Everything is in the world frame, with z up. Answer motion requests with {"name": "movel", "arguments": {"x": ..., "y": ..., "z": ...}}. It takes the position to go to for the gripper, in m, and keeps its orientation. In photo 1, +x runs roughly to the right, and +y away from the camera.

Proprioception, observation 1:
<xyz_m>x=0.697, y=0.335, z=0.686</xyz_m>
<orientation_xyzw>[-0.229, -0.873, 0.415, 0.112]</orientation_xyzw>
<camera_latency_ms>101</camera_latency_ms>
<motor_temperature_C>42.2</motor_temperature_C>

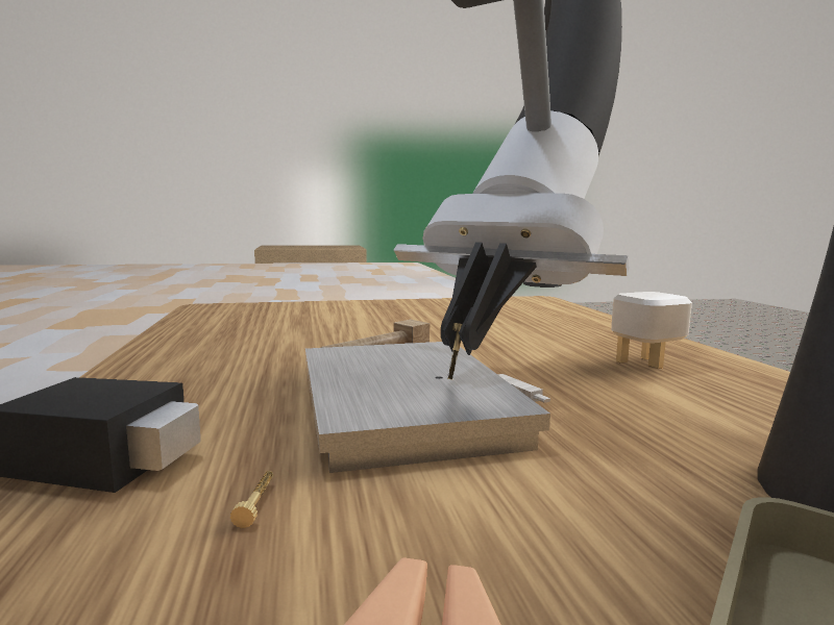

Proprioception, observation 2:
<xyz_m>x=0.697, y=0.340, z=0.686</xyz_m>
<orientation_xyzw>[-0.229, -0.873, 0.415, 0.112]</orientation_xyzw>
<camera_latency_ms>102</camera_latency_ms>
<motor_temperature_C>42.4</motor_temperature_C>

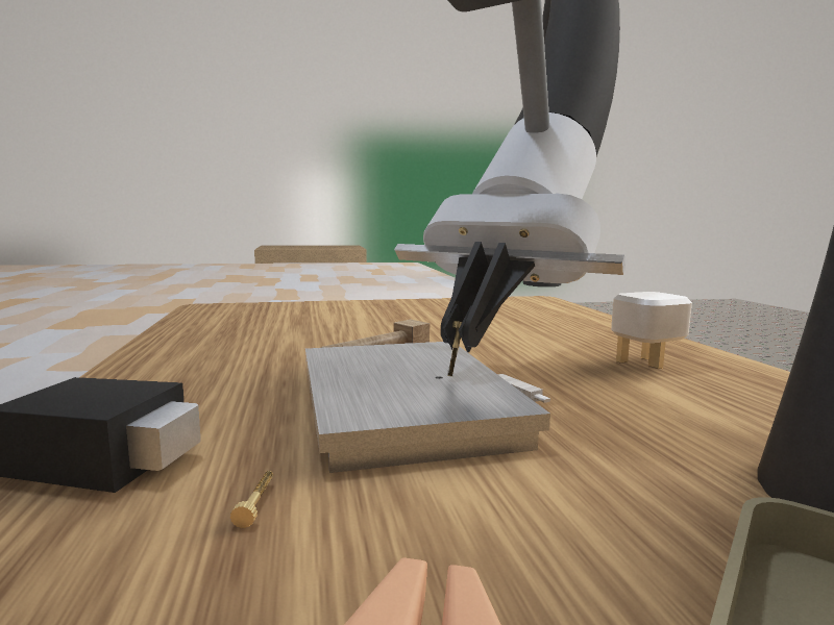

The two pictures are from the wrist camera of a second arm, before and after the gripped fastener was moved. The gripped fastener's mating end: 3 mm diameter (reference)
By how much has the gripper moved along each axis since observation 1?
x=0.000, y=0.005, z=0.000
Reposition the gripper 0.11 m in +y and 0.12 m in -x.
{"name": "movel", "arguments": {"x": 0.577, "y": 0.450, "z": 0.686}}
